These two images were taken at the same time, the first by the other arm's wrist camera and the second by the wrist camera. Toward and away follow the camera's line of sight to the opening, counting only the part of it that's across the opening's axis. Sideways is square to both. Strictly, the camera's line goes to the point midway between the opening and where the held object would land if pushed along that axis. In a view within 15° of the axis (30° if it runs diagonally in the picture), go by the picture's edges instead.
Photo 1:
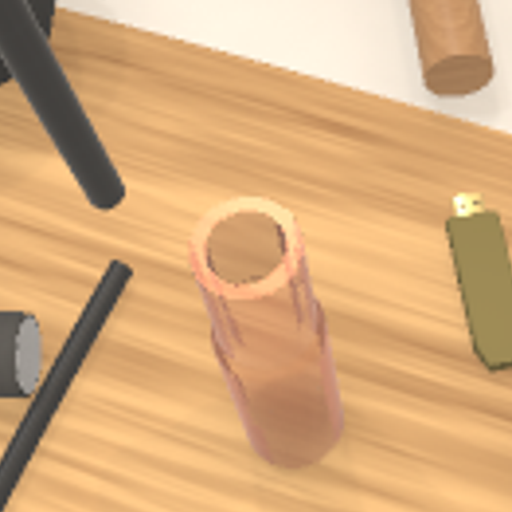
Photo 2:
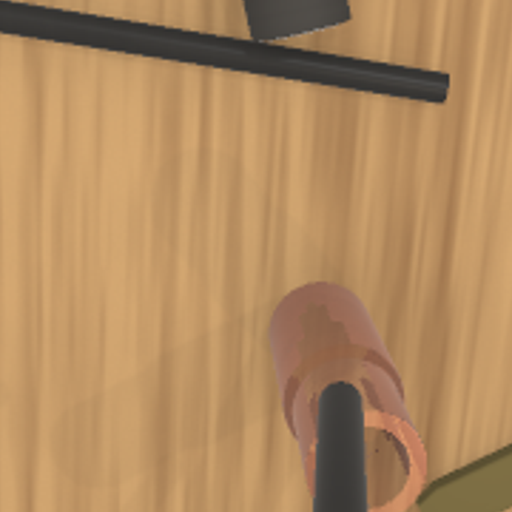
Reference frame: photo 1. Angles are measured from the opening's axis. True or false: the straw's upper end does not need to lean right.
false
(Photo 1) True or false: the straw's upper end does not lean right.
true
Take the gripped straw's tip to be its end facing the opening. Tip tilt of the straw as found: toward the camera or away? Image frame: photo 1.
As found, the tip is tilted 5° away from the camera.
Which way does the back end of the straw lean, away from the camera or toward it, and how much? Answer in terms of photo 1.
Toward the camera, 5 degrees.
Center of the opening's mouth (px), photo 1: (245, 247)
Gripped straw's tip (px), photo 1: (106, 192)
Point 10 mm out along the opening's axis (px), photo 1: (238, 220)
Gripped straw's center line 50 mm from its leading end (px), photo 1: (17, 36)
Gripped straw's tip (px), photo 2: (340, 402)
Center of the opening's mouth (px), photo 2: (366, 468)
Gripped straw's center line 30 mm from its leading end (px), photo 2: (340, 480)
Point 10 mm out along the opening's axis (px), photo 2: (373, 490)
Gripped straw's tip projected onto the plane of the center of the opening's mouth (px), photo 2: (326, 359)
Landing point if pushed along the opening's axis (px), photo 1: (134, 256)
